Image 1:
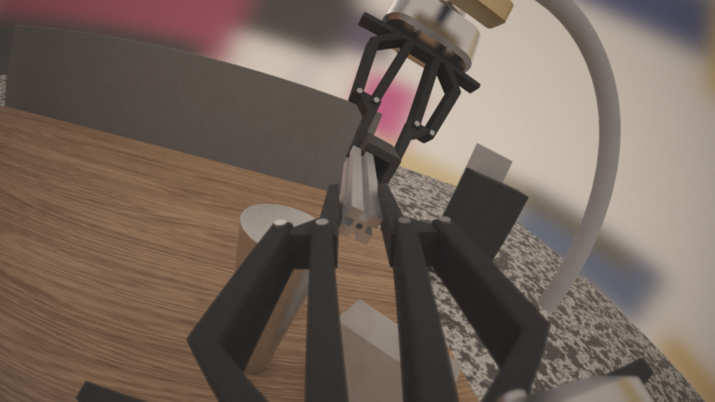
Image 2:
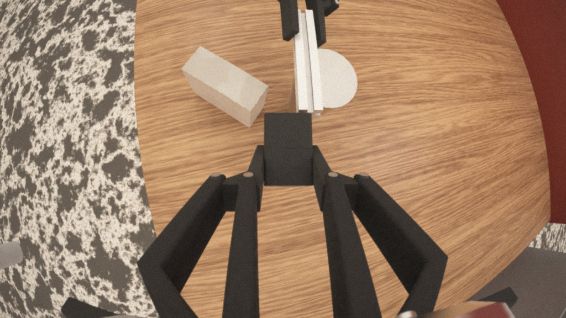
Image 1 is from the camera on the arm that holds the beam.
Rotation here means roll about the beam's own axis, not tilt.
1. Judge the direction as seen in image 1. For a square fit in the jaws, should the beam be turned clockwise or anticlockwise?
anticlockwise
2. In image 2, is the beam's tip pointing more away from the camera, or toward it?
toward
